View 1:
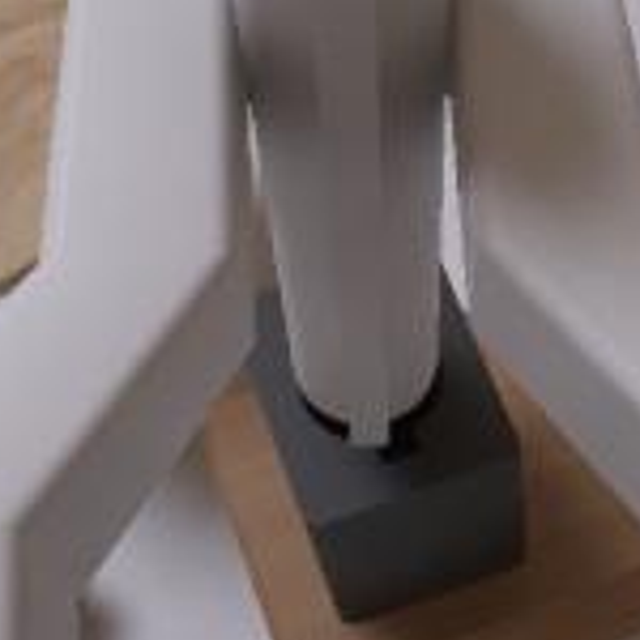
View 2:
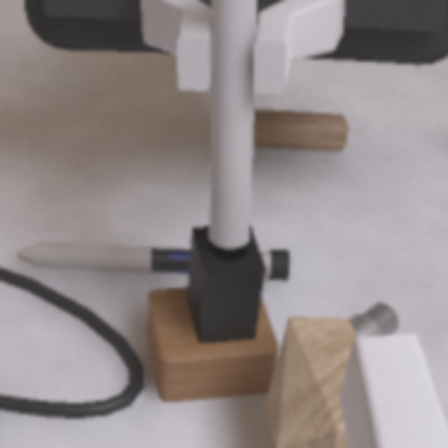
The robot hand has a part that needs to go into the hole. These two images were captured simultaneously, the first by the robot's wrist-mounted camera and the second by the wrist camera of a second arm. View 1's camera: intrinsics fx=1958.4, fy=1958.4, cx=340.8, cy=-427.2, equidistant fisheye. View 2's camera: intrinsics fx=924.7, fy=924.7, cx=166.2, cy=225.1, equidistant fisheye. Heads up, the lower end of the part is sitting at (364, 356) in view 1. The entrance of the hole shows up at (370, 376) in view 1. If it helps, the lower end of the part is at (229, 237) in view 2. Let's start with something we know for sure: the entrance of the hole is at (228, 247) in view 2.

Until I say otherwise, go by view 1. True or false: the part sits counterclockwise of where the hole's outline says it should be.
False.
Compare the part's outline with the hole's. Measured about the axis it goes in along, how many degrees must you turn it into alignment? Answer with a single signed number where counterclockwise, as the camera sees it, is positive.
+16 degrees
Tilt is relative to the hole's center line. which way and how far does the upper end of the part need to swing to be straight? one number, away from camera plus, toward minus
+7°
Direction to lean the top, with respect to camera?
Away from the camera.
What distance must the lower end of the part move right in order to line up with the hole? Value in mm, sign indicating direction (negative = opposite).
0.1
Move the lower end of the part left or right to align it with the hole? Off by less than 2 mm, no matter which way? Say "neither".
neither
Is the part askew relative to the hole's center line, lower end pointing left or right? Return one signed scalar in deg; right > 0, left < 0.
-3
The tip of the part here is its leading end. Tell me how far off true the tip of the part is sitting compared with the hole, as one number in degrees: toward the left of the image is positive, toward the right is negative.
3°
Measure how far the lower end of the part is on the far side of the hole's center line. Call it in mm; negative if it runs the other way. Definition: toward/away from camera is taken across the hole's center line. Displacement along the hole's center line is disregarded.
0.0
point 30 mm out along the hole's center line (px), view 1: (332, 211)
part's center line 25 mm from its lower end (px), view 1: (358, 249)
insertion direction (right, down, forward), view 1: [0.10, 0.74, 0.67]
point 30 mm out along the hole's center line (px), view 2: (236, 166)
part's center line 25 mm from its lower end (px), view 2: (231, 163)
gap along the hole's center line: 4.2 mm
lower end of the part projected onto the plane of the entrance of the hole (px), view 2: (228, 247)
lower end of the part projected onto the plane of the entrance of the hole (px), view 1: (369, 376)
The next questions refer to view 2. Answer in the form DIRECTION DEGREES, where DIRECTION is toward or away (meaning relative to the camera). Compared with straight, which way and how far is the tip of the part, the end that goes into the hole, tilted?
toward 7
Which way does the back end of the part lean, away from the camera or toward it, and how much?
Away from the camera, 7 degrees.
